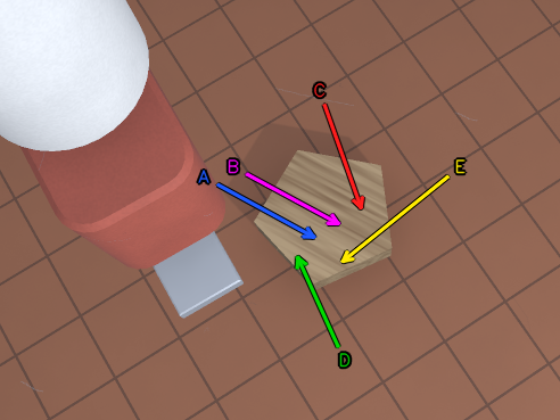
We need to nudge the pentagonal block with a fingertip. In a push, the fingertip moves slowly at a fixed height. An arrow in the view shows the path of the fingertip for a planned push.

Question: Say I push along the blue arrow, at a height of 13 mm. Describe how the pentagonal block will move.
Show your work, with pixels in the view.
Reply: The push goes from [218, 184] to [313, 236].
In the view, it goes mostly right.
The center of mass is at [328, 217].
The push's line passes below the center of mass.
Pushing right, below the center of mass, turns it counterclockwise.
Answer: It slides, and turns counterclockwise by about 35° (seen from above).
